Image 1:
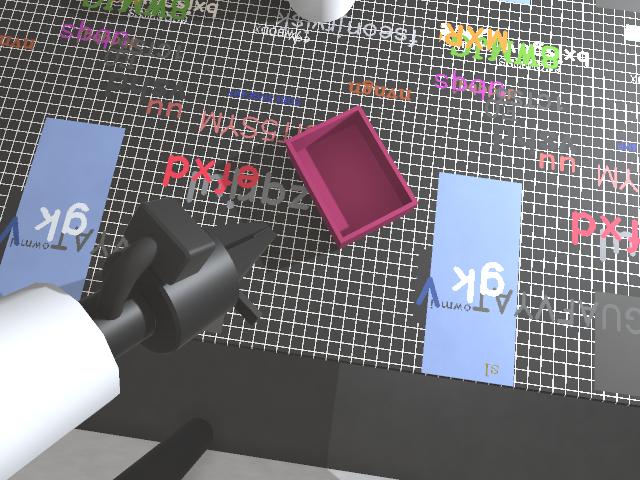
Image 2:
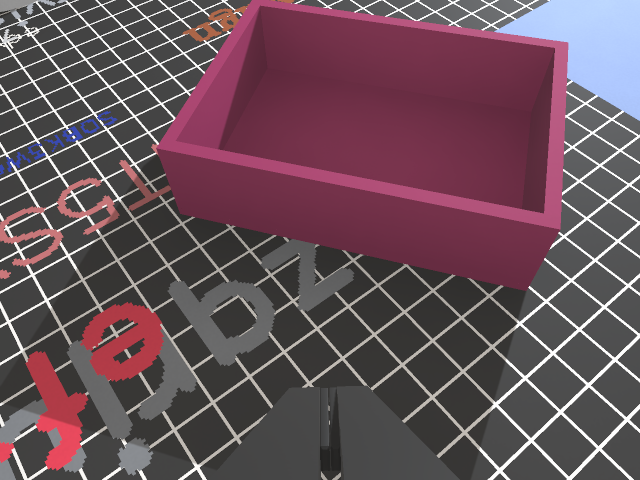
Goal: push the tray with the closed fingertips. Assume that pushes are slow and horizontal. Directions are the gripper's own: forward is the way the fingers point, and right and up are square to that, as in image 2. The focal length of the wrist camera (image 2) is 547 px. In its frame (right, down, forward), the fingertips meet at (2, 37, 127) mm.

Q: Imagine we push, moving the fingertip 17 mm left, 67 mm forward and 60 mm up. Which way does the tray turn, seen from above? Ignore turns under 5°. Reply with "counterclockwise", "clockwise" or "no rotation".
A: clockwise
